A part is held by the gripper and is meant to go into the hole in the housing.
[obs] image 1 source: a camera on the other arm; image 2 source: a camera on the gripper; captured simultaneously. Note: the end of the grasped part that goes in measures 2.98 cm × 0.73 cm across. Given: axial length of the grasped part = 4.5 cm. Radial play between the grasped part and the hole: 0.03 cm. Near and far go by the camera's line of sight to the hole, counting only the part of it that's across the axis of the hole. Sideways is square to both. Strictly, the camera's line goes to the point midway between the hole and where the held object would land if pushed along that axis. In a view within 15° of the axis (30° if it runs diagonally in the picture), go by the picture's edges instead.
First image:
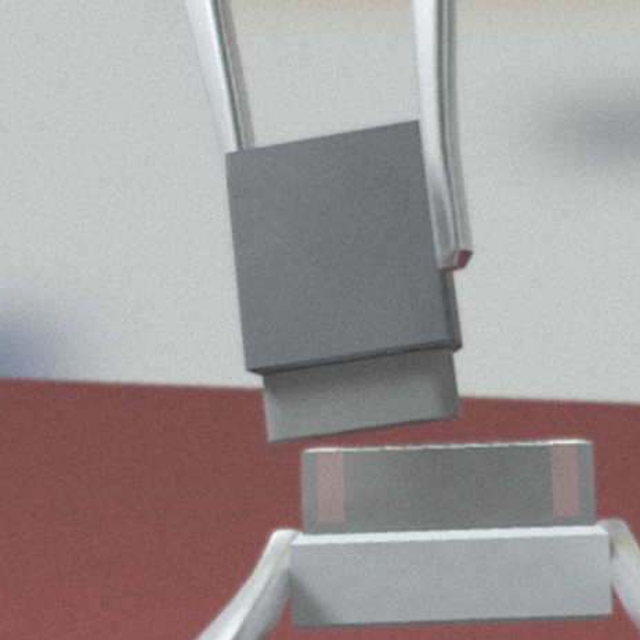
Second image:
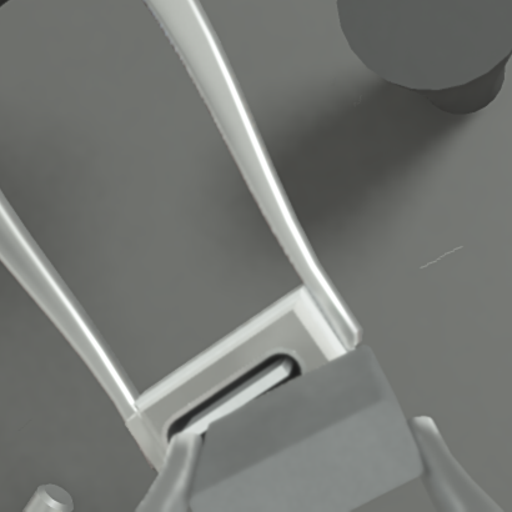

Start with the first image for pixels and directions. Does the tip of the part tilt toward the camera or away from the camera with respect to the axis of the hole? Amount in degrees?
5° toward

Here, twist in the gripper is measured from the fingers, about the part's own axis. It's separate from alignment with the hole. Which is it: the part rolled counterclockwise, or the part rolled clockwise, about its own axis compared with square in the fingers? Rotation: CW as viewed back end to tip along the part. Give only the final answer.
Counterclockwise

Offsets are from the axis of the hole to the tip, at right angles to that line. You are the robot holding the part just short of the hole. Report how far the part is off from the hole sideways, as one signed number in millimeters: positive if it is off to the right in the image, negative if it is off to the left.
-12 mm

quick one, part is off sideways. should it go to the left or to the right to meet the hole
to the right

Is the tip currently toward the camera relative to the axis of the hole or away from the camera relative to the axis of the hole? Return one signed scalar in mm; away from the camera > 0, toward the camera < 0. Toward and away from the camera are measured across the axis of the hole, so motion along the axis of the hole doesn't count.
6

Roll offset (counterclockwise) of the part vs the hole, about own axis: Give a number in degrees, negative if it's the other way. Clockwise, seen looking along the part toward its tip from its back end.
-8

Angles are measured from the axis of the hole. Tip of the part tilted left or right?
Right

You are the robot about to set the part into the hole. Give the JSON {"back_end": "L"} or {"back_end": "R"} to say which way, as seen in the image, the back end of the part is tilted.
{"back_end": "L"}
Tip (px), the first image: [364, 430]
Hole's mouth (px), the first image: [447, 445]
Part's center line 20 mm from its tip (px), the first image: [349, 301]
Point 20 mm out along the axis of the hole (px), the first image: [443, 309]
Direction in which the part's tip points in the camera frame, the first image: [0.13, 0.98, -0.16]
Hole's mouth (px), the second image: [233, 405]
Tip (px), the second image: [300, 396]
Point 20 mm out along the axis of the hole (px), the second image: [212, 437]
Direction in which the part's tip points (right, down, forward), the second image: [-0.02, -0.09, 1.00]
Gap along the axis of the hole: 3 mm
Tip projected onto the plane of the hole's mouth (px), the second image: [302, 393]
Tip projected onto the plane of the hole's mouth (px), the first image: [365, 447]

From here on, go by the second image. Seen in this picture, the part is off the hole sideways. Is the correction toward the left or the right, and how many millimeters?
Toward the left, 10 mm

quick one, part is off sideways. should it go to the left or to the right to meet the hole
to the left
